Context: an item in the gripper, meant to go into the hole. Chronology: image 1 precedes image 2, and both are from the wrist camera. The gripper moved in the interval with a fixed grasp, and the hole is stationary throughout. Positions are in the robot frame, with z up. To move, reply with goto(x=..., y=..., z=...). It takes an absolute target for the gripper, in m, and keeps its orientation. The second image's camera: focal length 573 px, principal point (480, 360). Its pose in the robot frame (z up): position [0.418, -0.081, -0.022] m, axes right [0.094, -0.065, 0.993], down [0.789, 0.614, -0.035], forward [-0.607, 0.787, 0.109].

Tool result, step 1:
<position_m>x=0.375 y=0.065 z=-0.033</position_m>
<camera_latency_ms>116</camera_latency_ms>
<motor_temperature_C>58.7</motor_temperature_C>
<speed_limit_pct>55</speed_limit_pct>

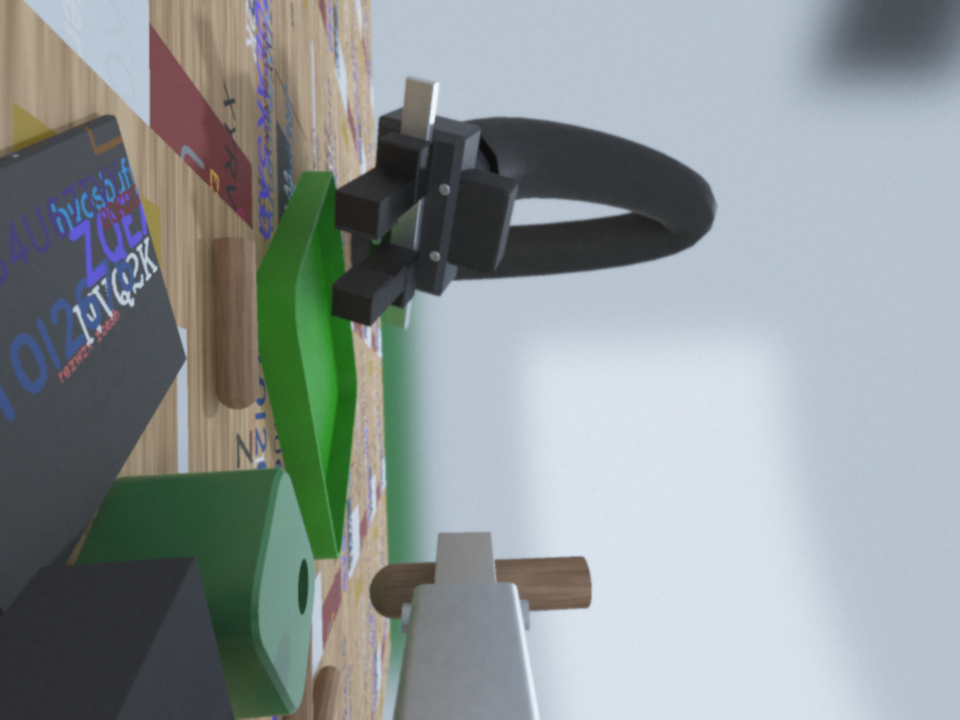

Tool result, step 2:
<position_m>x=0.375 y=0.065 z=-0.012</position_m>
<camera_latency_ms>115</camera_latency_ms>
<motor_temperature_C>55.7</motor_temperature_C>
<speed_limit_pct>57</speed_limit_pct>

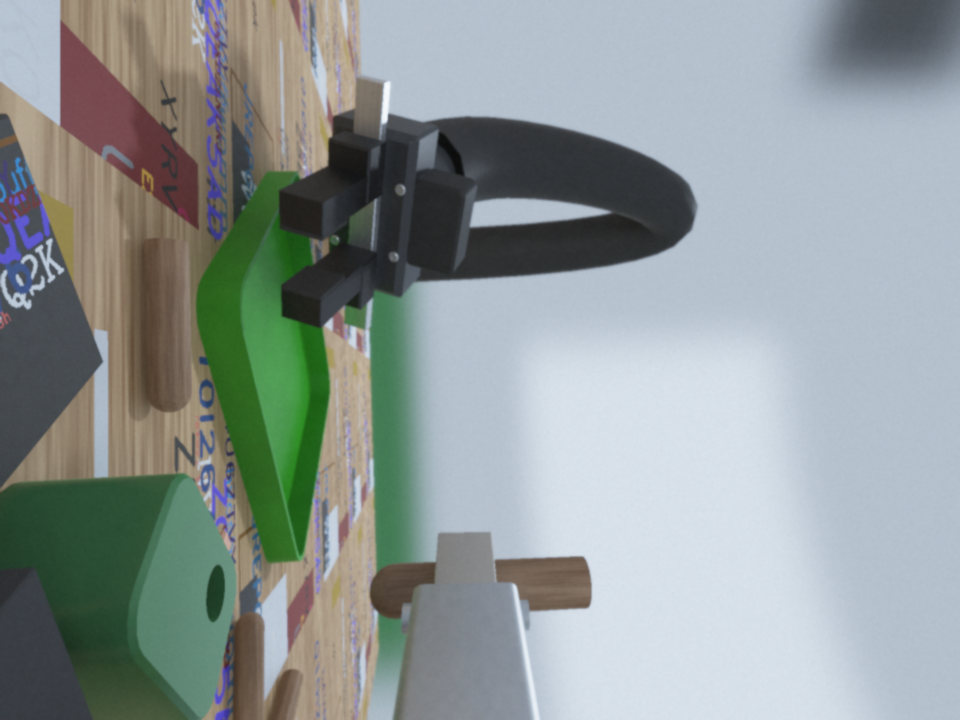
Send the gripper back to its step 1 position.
goto(x=0.375, y=0.065, z=-0.033)

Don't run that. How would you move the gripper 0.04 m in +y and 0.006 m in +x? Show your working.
Now at x=0.375 y=0.065 z=-0.012
Move by x=0.006 y=0.040 z=0.000
x: 0.375 + 0.006 = 0.381
y: 0.065 + 0.040 = 0.105
z: -0.012 + 0.000 = -0.012
Answer: goto(x=0.381, y=0.105, z=-0.012)
